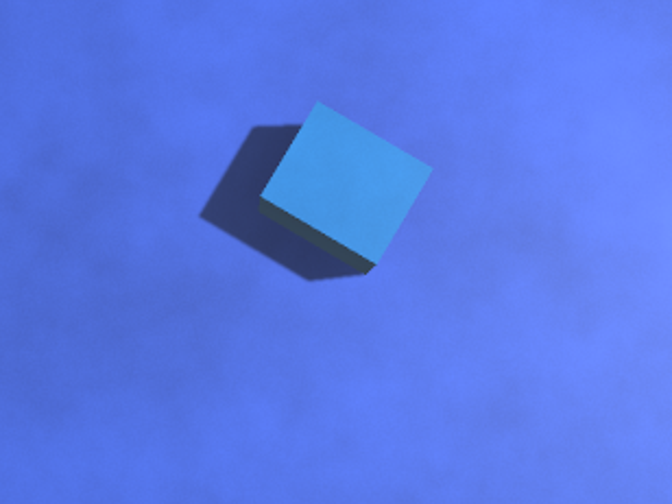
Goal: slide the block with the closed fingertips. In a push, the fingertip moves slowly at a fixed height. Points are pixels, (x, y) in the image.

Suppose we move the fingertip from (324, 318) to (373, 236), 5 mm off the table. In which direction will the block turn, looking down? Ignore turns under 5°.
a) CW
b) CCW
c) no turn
b
